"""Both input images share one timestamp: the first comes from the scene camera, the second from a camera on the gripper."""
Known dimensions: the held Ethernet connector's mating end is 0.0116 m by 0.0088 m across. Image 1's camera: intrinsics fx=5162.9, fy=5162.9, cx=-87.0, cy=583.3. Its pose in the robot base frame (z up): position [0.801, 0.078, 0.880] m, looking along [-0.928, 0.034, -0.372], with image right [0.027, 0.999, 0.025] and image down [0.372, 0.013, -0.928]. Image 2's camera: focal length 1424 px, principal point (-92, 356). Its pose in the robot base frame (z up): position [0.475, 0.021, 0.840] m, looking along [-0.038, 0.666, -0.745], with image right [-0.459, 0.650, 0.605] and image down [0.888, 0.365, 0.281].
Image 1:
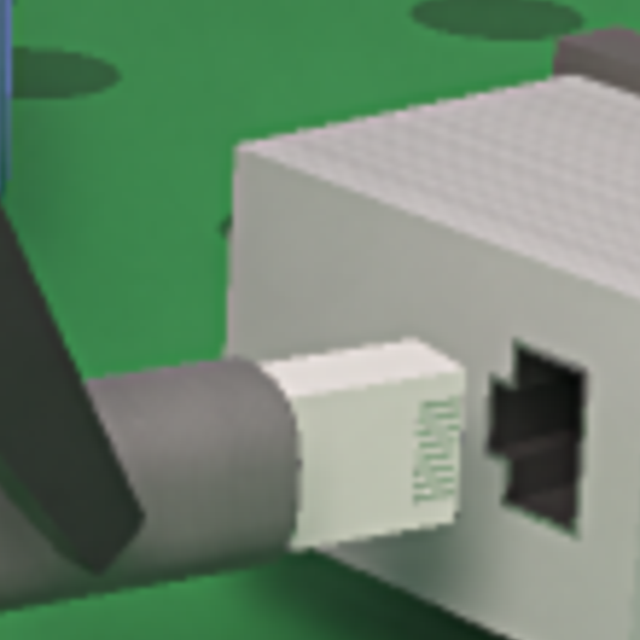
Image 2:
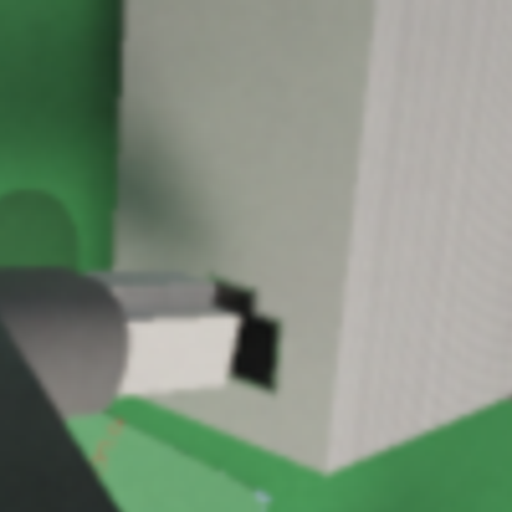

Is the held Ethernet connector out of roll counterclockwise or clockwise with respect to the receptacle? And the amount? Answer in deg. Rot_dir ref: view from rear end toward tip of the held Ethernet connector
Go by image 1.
1° clockwise
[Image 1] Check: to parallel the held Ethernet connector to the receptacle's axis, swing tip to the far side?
Yes
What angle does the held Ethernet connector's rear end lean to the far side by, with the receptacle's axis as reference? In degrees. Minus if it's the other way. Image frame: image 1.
9
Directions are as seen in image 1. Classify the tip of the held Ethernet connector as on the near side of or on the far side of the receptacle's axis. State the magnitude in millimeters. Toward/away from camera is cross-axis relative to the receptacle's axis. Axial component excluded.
2.1 mm to the far side
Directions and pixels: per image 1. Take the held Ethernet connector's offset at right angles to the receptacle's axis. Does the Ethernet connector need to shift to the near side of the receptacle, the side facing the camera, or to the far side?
near
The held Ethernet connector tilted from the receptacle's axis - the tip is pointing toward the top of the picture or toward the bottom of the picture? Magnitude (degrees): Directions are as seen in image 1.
4° down
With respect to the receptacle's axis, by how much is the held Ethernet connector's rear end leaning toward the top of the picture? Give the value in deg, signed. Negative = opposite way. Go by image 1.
4
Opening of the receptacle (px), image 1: (545, 438)
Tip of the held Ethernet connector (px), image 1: (437, 430)
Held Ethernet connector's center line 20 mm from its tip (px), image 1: (195, 470)
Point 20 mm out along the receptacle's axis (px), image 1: (338, 493)
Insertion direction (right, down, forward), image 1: [0.79, -0.21, 0.57]
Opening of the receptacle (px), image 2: (228, 340)
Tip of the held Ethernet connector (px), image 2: (186, 332)
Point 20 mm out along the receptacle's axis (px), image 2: (82, 388)
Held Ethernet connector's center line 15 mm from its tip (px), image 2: (73, 340)
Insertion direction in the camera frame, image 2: [0.80, -0.22, 0.56]
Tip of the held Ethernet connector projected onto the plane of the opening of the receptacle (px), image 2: (241, 315)
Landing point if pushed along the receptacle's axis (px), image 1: (518, 409)
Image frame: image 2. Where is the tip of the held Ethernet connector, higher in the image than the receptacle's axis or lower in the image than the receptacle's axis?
Higher
